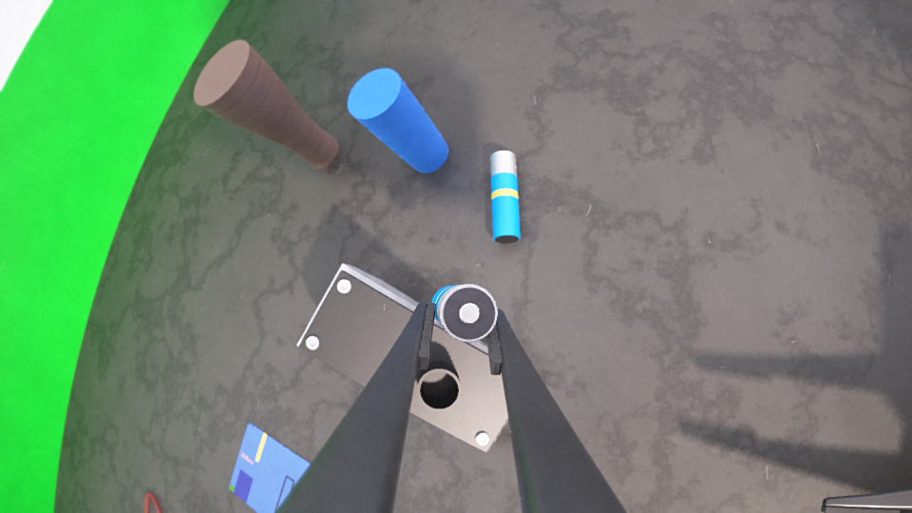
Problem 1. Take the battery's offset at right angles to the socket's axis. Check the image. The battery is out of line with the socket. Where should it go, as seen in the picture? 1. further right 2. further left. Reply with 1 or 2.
2

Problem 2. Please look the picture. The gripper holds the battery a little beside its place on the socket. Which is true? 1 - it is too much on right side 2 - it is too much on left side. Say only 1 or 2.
1

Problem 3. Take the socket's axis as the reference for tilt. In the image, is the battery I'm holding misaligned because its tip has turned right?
No

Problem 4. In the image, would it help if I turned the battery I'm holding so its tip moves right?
Yes

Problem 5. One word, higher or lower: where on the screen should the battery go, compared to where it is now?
lower

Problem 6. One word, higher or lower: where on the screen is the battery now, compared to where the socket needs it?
higher
